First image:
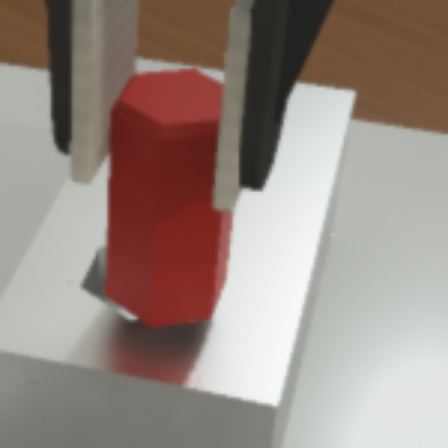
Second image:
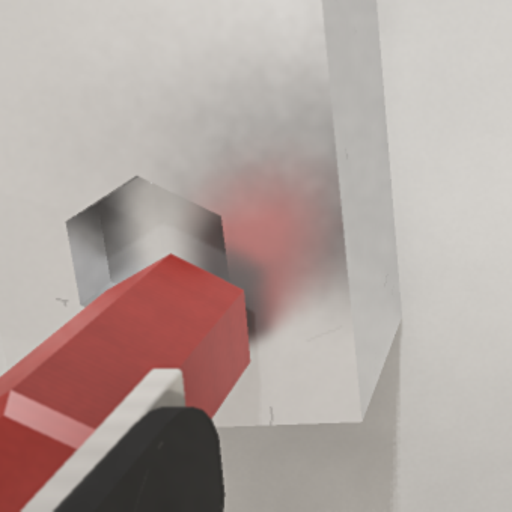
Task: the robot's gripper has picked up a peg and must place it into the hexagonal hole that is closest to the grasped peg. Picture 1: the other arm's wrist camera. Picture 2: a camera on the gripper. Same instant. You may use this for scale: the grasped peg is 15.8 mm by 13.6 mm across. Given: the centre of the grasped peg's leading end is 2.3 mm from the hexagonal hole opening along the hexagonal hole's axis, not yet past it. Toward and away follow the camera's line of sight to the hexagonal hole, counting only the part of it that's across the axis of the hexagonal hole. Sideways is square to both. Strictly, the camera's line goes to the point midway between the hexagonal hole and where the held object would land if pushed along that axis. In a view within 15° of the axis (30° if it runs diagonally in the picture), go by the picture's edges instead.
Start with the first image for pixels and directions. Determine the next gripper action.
Roll the peg 2.1 deg anticlockwise, as seen from its tail end. Move the peg 2.4 mm to the left and 6.5 mm away from the viewer. Then push it straight in.
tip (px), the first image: (166, 295)
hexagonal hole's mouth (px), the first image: (148, 277)
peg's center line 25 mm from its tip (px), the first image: (177, 122)
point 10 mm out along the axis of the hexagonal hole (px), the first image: (151, 214)
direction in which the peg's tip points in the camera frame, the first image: [-0.04, 0.78, 0.63]
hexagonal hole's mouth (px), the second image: (149, 261)
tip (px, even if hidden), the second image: (183, 322)
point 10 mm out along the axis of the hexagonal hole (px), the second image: (101, 299)
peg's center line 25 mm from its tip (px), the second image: (47, 469)
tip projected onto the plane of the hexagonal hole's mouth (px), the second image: (192, 312)
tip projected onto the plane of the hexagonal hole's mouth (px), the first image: (165, 309)
